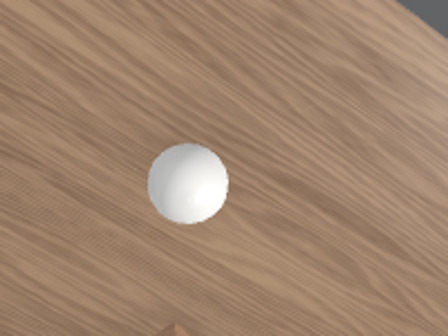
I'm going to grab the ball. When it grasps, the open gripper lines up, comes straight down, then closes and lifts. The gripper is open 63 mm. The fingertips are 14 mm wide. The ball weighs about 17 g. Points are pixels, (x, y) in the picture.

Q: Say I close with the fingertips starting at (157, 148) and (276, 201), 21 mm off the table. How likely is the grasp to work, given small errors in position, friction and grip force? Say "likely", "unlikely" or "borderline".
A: borderline
